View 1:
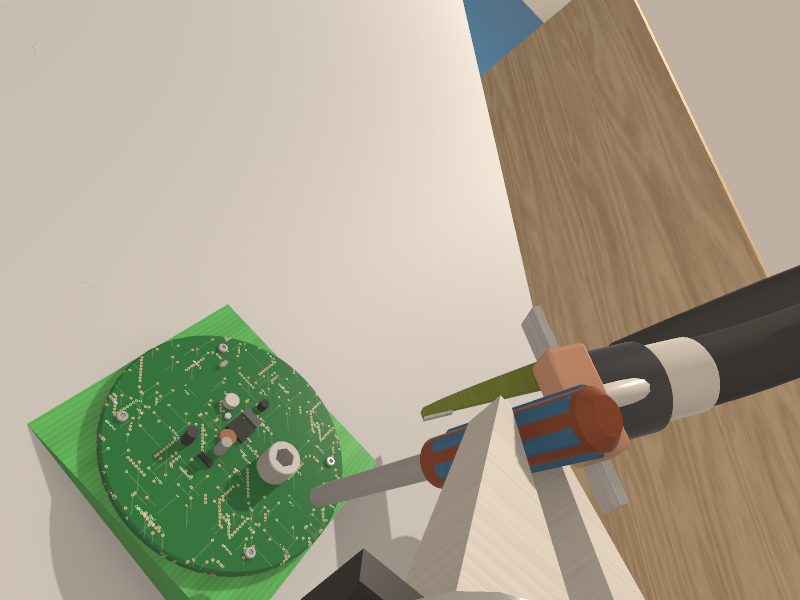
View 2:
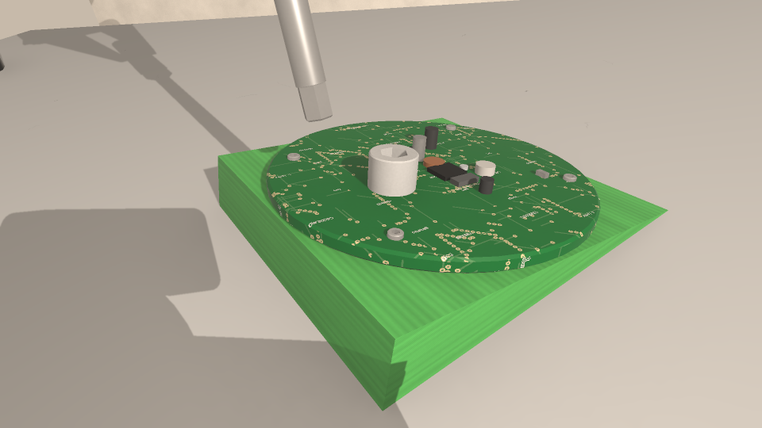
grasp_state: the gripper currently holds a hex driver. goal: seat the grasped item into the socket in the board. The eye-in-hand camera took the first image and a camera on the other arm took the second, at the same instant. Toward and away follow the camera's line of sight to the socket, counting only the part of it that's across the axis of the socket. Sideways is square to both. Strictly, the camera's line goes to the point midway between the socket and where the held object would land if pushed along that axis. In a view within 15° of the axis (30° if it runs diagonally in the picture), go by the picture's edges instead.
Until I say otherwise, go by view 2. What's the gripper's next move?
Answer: Swing the hex driver's rear end 13.4° right and 6.1° toward the camera, pivoting on its tip. Twist it 11.8° clockwise, as seen from its rear end. Move the hex driver 23 mm right and 3 mm away from the camera. Then guide it straight in.
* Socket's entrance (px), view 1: [284, 457]
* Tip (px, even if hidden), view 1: [317, 496]
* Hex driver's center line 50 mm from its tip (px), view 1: [382, 478]
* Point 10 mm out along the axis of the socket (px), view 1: [295, 447]
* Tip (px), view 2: [319, 118]
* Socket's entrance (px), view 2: [393, 152]
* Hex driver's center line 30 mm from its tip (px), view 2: [292, 7]
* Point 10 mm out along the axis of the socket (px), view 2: [396, 121]
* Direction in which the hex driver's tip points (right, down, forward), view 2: [0.18, 0.90, 0.39]
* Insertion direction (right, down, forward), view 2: [-0.05, 0.88, 0.48]
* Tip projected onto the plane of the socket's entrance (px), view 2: [319, 153]
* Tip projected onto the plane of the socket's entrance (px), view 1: [305, 506]

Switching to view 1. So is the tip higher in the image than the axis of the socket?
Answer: No
